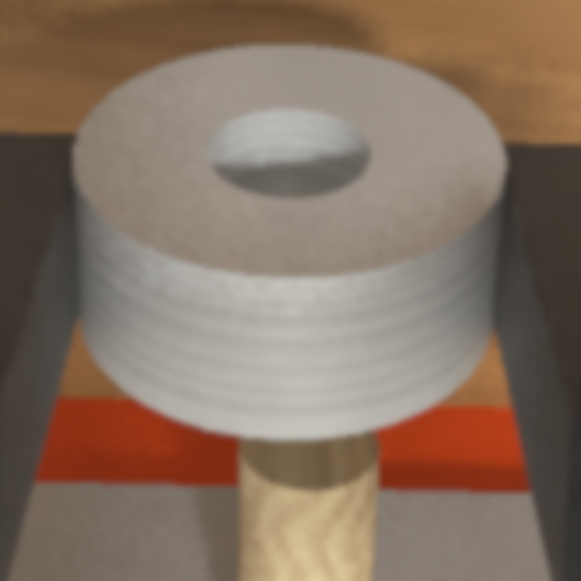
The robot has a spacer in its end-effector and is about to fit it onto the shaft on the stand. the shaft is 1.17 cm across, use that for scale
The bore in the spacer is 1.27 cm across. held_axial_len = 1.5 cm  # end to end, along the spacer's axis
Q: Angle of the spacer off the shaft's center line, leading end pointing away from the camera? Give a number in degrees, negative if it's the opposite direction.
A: 0
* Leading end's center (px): (286, 309)
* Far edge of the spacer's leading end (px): (289, 195)
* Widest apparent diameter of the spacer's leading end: 413 px
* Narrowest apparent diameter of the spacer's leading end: 245 px
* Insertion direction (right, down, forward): [-0.01, 0.85, 0.52]
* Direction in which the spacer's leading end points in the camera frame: [-0.01, 0.85, 0.52]
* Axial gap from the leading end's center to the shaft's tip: 14.0 mm
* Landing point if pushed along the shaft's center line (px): (283, 444)
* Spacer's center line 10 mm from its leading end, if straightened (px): (288, 206)
